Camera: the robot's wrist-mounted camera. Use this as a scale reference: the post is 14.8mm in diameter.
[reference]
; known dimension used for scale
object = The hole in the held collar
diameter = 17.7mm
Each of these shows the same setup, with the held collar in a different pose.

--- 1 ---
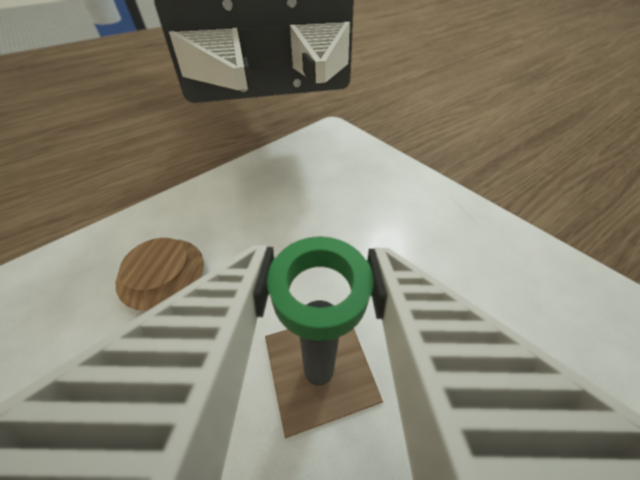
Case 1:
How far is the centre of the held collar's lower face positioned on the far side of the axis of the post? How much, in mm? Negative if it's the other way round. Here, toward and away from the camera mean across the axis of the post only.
0

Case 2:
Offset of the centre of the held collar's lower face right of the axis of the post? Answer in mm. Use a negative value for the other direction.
0

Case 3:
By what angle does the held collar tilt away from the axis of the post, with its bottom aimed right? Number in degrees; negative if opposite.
0.0

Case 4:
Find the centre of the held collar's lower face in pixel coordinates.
x=320, y=293

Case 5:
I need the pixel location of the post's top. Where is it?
x=319, y=317

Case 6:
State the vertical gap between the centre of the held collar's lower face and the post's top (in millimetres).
16

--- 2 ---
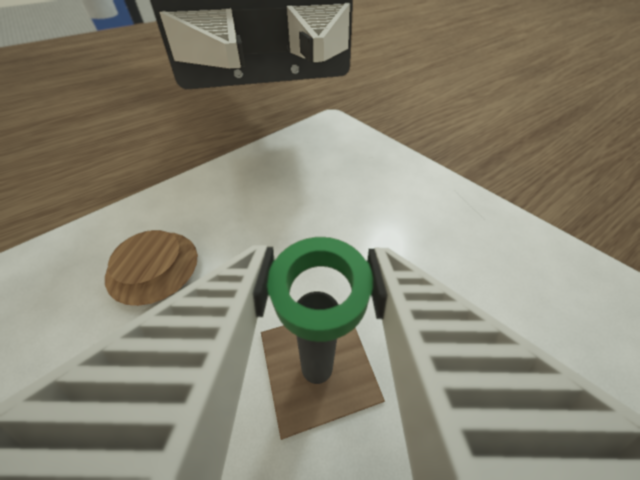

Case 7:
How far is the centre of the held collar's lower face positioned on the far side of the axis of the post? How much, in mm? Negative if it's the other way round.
+1

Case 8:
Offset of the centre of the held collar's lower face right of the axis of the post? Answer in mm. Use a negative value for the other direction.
+1

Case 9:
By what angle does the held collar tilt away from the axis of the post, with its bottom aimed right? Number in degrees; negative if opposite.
+1.9

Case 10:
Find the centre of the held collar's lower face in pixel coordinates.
x=320, y=293

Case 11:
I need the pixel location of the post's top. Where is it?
x=316, y=309

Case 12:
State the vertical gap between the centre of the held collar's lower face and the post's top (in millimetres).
7

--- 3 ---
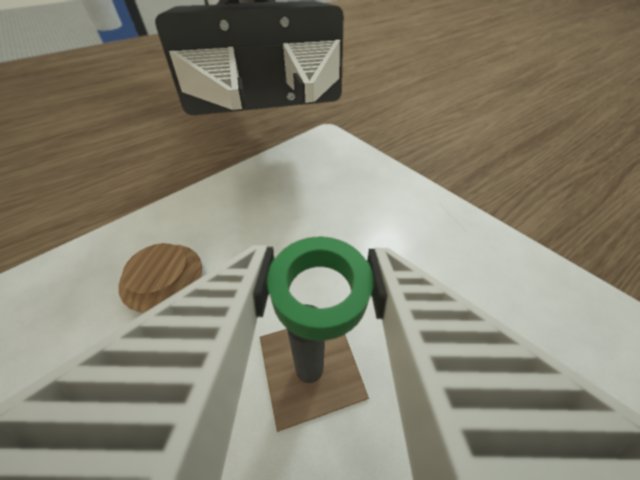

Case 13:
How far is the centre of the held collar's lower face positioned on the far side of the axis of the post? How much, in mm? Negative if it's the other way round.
-3

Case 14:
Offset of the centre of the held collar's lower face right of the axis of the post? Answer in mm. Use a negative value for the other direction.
+5

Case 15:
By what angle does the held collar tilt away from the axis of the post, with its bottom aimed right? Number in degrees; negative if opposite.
-0.1

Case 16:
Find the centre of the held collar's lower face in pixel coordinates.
x=320, y=293

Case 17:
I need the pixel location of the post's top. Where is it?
x=306, y=320

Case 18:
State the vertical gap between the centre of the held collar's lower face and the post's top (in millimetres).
26

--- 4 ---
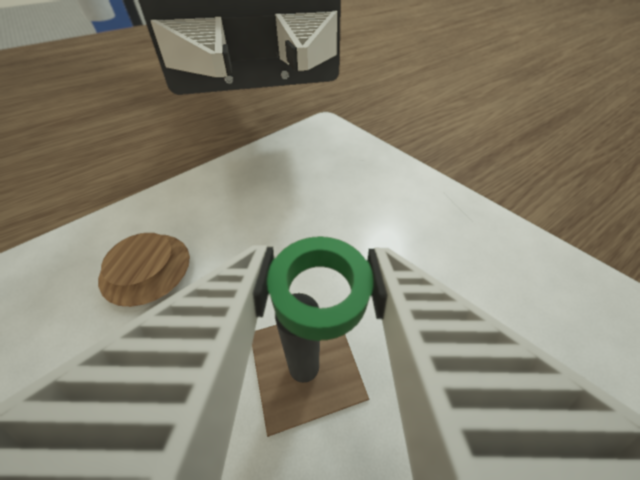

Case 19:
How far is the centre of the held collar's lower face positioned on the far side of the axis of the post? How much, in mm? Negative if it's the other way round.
-1

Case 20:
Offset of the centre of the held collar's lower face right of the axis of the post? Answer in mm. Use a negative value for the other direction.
+7

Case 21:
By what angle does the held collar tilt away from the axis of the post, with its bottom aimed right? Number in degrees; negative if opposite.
0.0

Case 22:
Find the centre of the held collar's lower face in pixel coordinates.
x=320, y=293

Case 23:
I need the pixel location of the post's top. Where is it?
x=297, y=310

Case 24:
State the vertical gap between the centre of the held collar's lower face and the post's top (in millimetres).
12
